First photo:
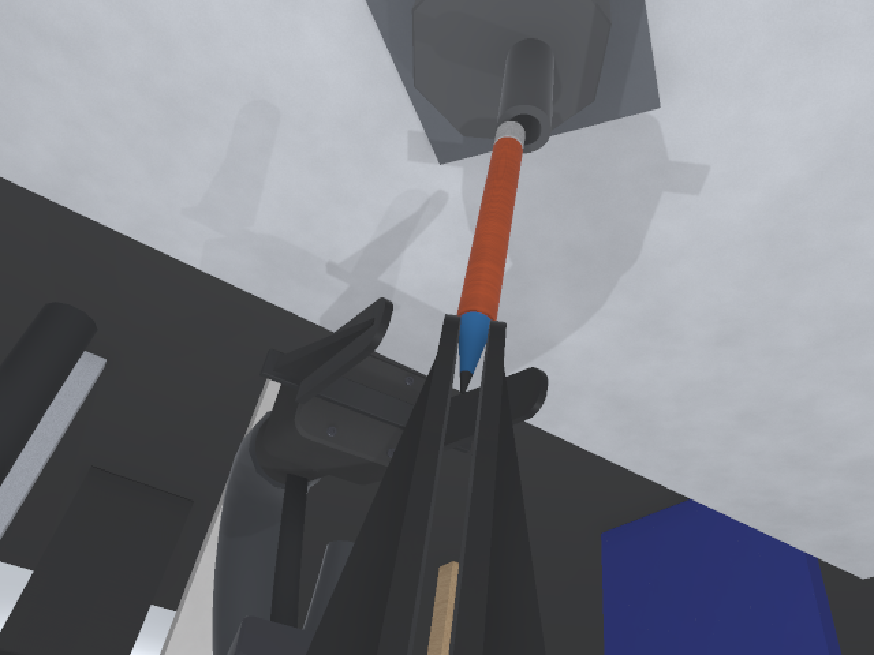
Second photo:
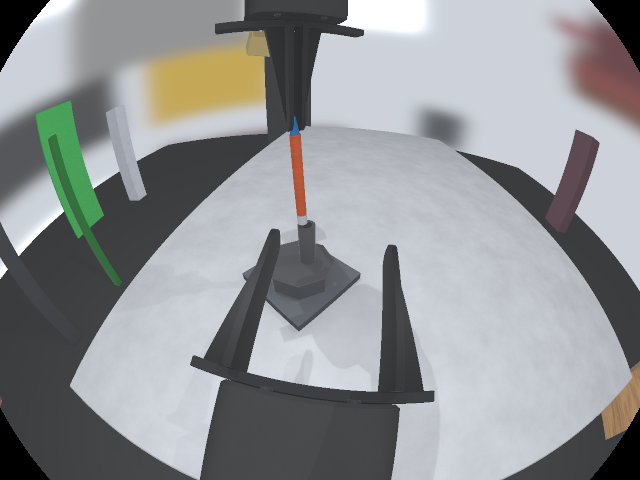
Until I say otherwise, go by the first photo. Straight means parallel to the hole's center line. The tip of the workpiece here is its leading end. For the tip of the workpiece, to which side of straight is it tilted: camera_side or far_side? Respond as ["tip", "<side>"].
["tip", "far_side"]
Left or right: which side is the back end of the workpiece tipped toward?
Left
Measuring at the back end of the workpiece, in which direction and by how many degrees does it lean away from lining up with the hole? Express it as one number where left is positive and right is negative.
+2°
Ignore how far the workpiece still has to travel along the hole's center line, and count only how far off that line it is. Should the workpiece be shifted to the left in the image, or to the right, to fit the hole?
It should be shifted to the right.
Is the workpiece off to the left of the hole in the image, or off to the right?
It's off to the left.
